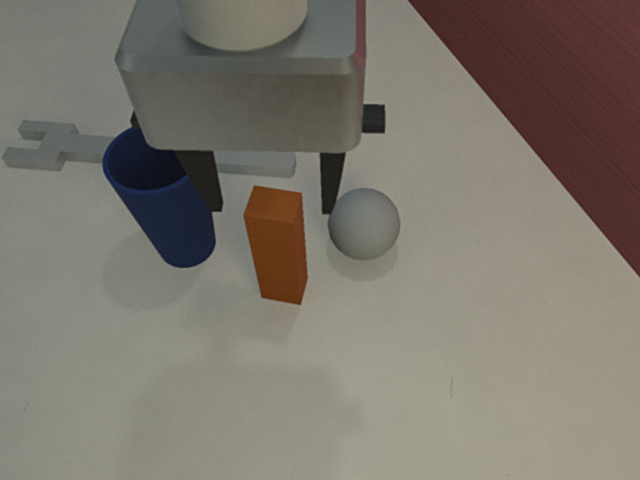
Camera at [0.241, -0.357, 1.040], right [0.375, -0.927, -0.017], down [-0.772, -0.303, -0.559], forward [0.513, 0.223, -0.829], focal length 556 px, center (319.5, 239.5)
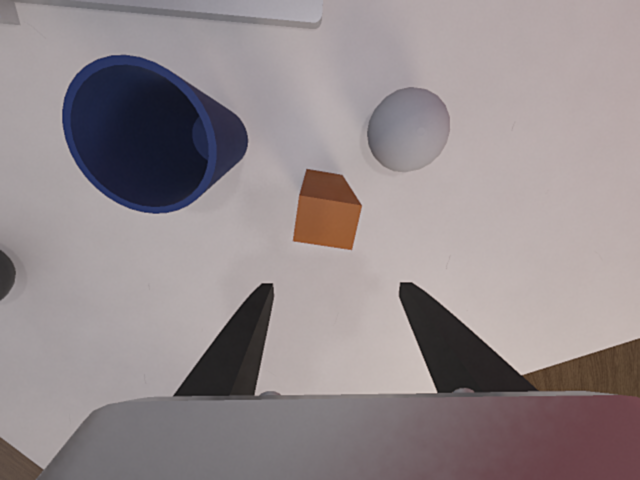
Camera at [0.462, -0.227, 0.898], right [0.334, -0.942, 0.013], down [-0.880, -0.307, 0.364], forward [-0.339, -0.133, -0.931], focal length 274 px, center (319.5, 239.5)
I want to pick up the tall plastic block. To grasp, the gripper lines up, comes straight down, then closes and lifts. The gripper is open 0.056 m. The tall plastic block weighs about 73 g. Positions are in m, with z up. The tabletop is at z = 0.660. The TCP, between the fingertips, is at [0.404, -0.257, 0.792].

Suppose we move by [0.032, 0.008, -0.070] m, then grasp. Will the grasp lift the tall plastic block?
Yes

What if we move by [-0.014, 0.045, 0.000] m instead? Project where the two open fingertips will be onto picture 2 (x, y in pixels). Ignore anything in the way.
[166, 285] and [293, 284]

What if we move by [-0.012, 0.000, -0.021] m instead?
[273, 287] and [377, 286]
